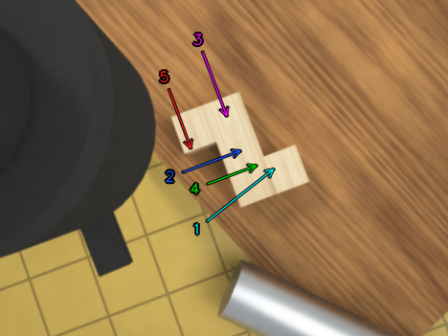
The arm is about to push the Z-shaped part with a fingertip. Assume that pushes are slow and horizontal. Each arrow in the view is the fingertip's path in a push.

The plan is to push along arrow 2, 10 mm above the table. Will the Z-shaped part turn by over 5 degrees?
No.

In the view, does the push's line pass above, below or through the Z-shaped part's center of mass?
Through it

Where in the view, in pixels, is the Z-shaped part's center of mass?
(239, 150)

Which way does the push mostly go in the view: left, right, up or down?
right

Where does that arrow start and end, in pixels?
From (182, 172) to (240, 150)
